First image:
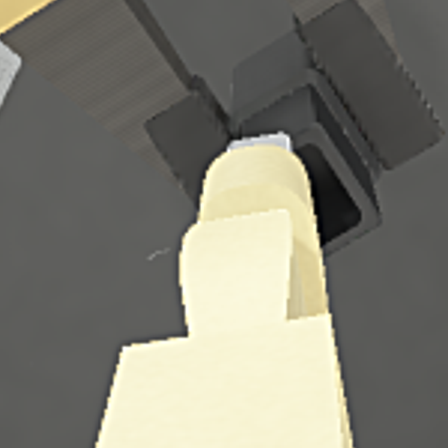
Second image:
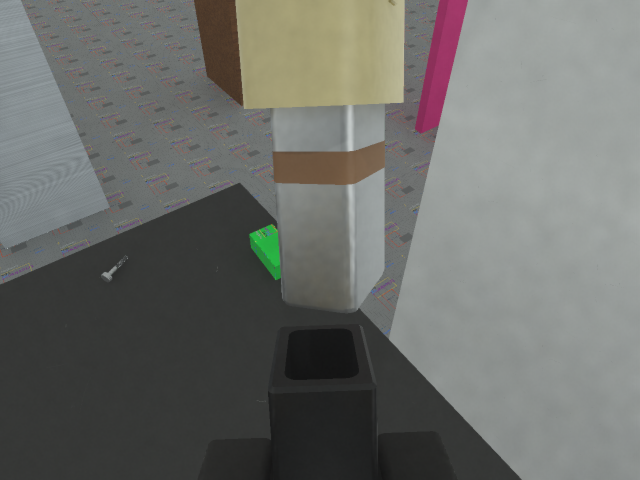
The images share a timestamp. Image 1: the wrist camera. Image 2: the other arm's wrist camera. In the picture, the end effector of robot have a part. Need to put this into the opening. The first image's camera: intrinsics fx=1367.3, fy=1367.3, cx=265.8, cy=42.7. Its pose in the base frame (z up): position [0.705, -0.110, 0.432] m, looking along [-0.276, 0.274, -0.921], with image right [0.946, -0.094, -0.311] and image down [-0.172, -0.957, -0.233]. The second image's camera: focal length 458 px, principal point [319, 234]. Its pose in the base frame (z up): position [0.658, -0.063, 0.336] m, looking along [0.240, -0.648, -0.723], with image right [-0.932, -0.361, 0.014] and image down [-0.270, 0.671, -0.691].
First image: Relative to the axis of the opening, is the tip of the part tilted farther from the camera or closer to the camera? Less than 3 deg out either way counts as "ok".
ok
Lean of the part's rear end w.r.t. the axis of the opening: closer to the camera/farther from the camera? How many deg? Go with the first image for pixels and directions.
2 deg closer
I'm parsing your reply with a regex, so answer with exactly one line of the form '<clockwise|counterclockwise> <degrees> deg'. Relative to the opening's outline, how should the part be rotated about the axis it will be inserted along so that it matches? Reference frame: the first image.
counterclockwise 22 deg
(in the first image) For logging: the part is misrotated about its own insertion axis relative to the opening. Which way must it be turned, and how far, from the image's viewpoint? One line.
counterclockwise 22 degrees
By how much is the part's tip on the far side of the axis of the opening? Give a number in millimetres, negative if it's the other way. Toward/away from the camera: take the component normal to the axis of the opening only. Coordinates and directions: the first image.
-5
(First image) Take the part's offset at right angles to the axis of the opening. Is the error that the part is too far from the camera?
No
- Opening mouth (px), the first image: [311, 197]
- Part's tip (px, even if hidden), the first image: [266, 183]
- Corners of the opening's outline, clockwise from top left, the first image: [256, 173], [313, 138], [366, 220], [309, 253]
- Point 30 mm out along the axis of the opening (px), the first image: [326, 316]
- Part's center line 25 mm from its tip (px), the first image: [263, 274]
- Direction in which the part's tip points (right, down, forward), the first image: [0.01, -0.20, 0.98]
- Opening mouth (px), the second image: [321, 351]
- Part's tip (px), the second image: [337, 287]
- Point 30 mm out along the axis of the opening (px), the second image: [309, 45]
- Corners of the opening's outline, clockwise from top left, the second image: [289, 330], [351, 327], [360, 377], [283, 380]
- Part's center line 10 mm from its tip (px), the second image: [333, 170]
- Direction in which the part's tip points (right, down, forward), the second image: [0.04, 0.96, 0.27]
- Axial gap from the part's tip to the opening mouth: 10 mm
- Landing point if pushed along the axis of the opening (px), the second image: [339, 386]
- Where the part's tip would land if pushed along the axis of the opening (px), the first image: [265, 153]
